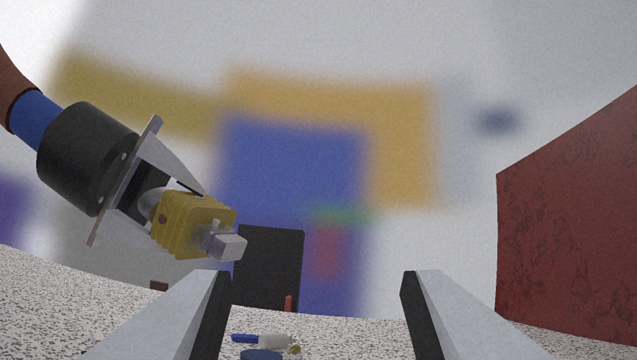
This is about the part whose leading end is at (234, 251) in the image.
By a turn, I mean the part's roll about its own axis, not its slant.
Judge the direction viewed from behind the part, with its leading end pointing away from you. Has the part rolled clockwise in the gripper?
yes
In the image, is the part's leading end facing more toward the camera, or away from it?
toward
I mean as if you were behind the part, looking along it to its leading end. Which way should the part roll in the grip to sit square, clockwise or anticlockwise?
anticlockwise
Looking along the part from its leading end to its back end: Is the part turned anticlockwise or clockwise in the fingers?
anticlockwise
